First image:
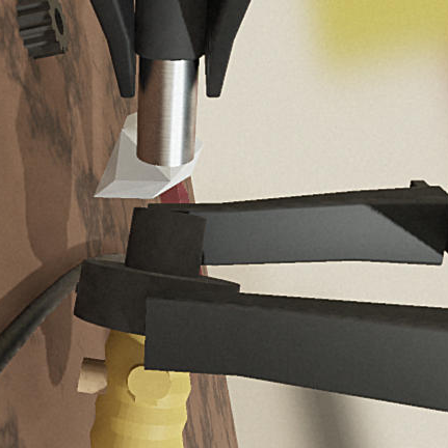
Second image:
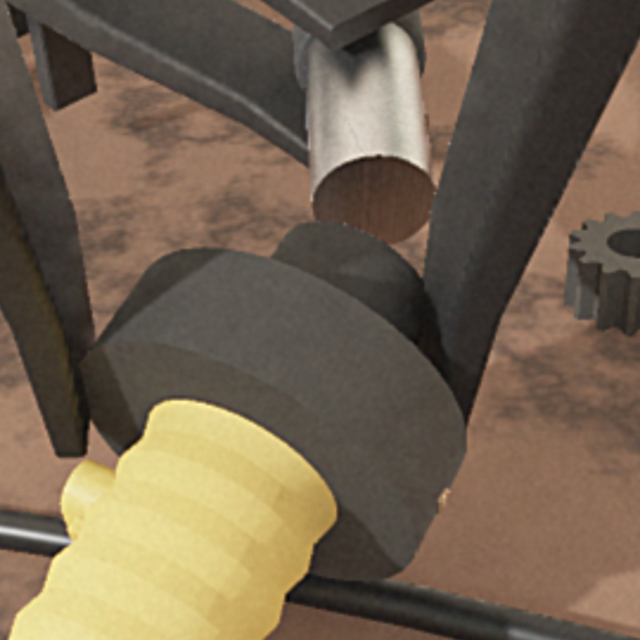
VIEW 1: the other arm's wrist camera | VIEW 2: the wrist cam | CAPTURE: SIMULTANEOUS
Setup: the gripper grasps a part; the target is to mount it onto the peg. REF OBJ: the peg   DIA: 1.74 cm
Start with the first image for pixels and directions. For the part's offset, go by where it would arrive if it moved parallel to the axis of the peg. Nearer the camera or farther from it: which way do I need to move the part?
Farther from it.
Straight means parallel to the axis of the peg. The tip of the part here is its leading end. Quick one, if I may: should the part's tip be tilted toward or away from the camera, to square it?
Toward
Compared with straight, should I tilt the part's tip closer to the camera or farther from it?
Closer to the camera.
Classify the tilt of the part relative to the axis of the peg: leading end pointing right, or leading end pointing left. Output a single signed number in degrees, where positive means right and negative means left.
6
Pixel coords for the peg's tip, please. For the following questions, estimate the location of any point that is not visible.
[165, 155]
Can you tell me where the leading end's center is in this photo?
[170, 212]
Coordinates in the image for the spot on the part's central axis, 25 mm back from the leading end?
[157, 300]
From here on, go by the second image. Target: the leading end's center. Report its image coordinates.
[356, 280]
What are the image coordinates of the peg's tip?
[374, 202]
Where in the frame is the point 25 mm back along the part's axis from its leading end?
[266, 428]
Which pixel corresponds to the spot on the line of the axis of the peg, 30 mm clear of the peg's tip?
[390, 366]
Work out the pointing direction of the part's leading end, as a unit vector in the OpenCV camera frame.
[0.47, -0.77, 0.43]
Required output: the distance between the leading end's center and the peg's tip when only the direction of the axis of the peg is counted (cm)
1.7
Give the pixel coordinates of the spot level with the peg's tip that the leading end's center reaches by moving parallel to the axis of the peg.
[348, 192]
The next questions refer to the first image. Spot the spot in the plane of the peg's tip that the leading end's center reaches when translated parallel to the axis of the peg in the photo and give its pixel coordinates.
[172, 159]
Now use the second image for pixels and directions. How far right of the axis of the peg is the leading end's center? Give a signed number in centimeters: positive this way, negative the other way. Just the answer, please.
-0.3
